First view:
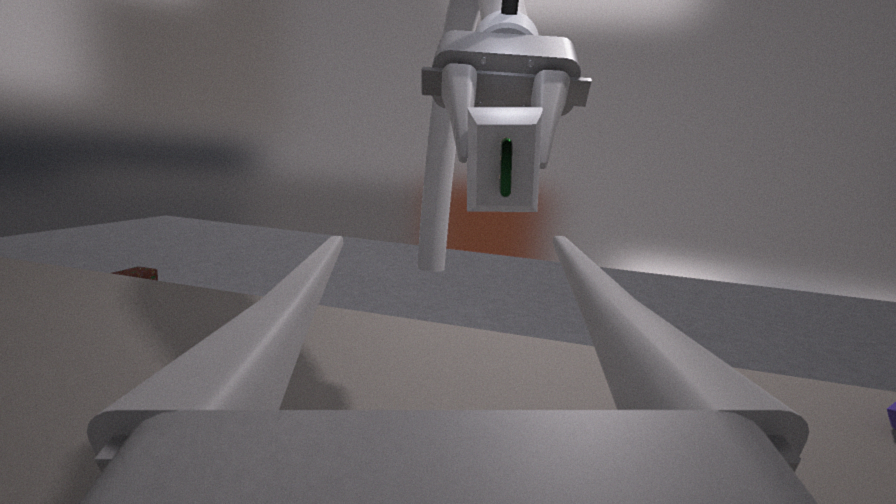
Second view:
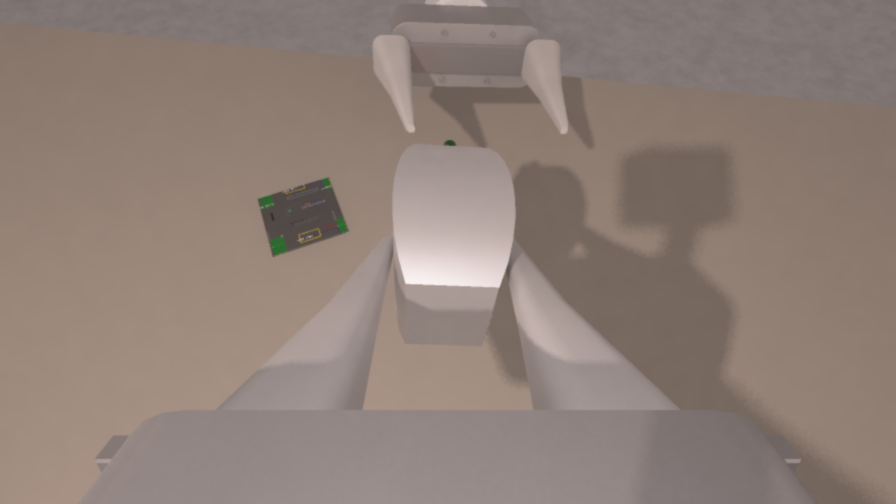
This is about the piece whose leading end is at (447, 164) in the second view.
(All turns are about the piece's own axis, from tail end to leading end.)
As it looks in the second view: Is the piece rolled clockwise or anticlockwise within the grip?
clockwise
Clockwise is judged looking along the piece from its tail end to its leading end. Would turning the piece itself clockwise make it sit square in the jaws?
no
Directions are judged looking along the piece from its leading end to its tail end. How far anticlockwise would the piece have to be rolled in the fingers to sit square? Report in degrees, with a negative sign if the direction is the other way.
-4
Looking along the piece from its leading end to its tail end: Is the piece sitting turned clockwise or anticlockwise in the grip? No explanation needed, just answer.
anticlockwise
